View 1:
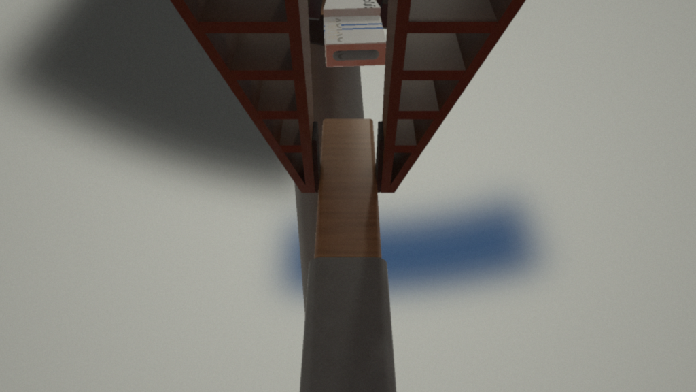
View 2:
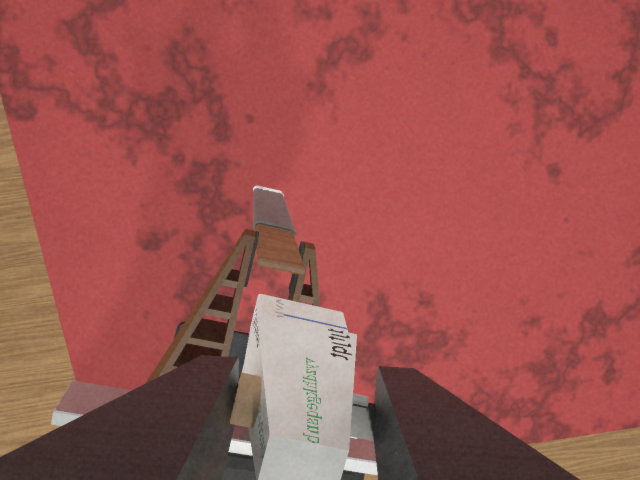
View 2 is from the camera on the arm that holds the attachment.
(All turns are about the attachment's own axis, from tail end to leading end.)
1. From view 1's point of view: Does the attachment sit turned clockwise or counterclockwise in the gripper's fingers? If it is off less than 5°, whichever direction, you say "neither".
Counterclockwise
